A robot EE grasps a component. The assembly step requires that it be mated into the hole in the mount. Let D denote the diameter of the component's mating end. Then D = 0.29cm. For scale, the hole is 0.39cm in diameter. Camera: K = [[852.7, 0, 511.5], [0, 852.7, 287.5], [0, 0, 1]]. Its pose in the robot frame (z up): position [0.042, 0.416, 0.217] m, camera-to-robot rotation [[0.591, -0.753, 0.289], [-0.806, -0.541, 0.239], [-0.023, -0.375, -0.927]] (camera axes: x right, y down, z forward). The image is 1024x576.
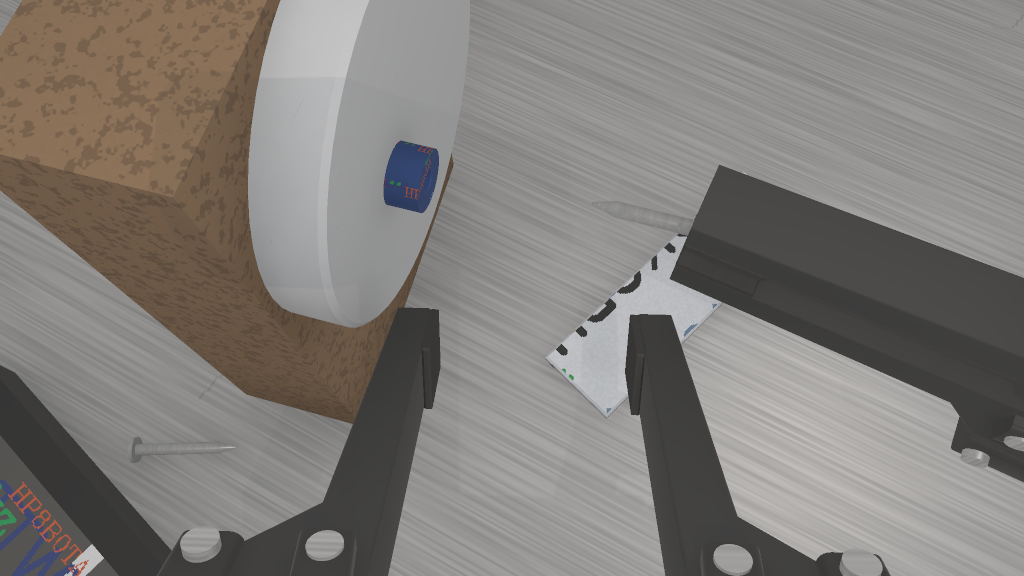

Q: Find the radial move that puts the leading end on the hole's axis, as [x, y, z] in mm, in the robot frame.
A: [-2.9, -1.1, -0.2]

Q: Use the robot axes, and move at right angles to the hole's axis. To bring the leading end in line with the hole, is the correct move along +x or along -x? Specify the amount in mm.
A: -x, 3 mm

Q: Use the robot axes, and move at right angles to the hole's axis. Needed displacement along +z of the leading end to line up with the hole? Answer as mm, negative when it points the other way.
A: 0

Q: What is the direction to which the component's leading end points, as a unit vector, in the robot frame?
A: [-0.33, 0.94, -0.02]

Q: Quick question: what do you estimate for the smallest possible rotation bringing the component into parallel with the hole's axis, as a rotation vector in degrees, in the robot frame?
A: [1, 0, 1]

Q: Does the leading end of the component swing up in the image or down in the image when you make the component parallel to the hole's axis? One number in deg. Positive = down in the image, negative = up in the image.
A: +1

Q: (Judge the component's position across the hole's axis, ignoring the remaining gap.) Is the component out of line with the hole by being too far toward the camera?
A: No

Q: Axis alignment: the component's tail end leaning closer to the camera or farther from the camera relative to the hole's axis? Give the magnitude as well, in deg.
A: Closer, 2°
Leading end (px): (591, 203)
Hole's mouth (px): (428, 181)
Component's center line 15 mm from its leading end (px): (676, 224)
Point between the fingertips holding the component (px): (692, 224)
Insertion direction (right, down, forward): [-0.96, -0.24, 0.12]
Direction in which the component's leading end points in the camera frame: [-0.96, -0.26, 0.15]
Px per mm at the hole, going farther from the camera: 1.4

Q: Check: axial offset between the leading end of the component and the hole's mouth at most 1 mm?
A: No
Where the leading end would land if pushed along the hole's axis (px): (433, 165)
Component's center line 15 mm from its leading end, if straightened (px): (676, 223)
